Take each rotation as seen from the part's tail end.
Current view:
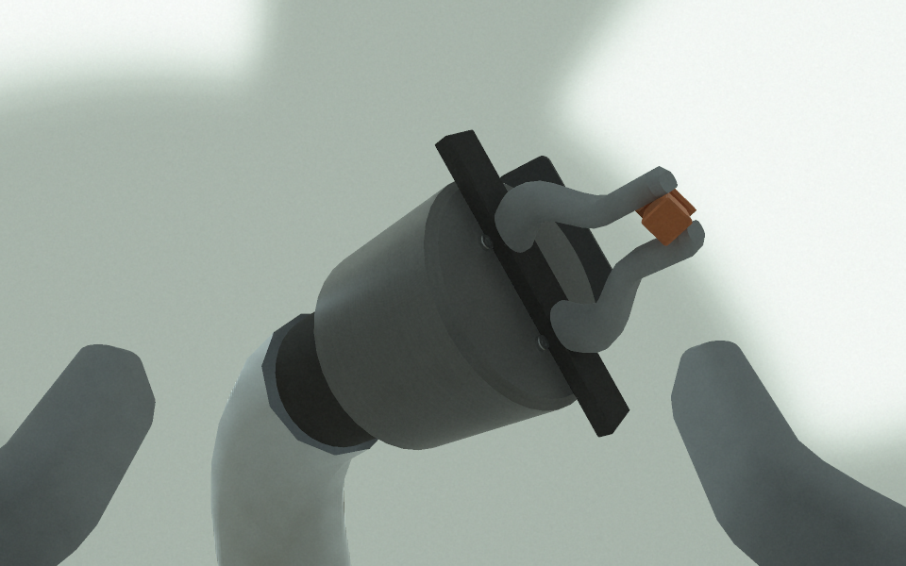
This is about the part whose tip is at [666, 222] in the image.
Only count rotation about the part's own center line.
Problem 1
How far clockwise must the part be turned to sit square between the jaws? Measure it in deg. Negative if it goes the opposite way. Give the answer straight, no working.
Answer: -16
